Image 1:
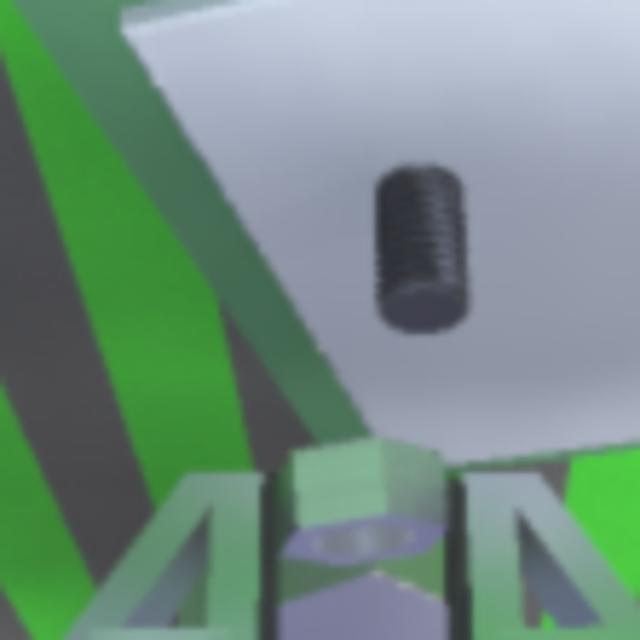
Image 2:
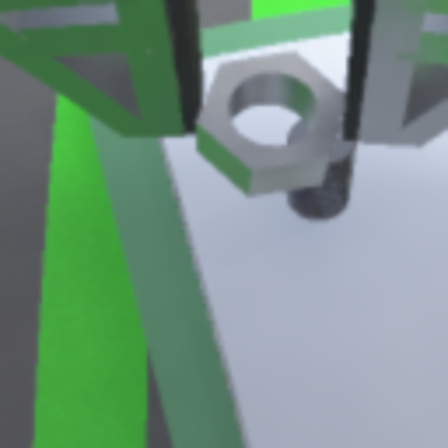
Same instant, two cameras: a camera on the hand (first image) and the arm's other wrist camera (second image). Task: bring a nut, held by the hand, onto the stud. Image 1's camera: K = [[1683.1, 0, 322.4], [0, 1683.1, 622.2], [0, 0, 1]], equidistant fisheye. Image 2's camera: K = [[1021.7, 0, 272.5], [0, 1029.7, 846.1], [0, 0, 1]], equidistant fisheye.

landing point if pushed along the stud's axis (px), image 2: [269, 191]
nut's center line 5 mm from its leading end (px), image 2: [273, 108]
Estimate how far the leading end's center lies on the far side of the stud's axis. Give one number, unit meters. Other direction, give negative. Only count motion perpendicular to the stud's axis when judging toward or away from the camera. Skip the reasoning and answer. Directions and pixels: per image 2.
-0.006
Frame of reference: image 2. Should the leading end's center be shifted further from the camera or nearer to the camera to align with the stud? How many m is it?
0.006 m further
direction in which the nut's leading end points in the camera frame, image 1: [-0.08, -0.97, 0.24]
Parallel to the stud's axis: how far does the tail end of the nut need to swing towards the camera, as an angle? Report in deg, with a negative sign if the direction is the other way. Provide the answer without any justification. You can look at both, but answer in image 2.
-8
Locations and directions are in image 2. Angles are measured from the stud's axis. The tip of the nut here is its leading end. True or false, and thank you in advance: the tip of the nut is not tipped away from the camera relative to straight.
False
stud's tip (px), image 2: [321, 138]
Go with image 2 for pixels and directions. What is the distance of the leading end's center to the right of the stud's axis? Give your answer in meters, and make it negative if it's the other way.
-0.004
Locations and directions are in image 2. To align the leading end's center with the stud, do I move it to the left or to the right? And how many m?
0.004 m right
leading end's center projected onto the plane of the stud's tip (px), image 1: [355, 359]
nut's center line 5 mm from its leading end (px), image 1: [364, 539]
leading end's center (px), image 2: [268, 139]
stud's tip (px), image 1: [423, 312]
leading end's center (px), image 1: [357, 464]
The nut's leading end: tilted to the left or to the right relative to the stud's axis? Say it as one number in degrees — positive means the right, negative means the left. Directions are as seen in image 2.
-5
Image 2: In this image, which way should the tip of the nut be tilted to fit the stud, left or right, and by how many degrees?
Right, 5 degrees
